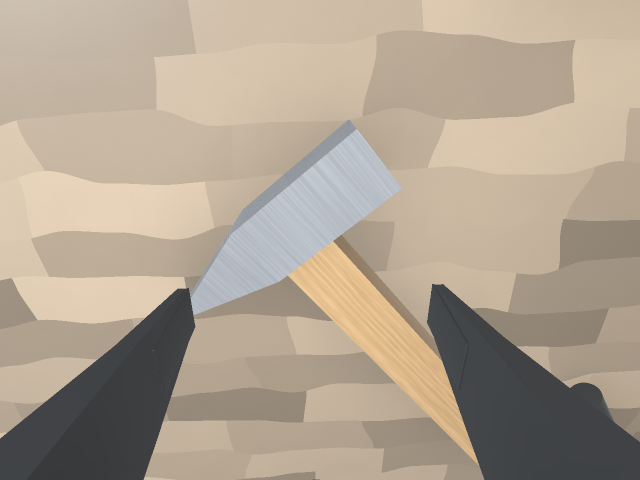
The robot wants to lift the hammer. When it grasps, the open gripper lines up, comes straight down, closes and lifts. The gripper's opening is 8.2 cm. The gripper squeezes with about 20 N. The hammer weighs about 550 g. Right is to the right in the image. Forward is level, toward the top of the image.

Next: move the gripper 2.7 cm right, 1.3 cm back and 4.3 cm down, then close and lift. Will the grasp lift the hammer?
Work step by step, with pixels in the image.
Open fingertips: [281, 276] and [457, 273]
Their height above the table: 0.9 cm
Way in: a finger hits the hammer at [274, 282].
Answer: No.

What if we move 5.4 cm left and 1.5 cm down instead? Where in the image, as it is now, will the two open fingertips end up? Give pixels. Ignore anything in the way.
[59, 287] and [278, 284]

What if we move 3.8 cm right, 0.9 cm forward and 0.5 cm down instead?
[303, 276] and [535, 273]
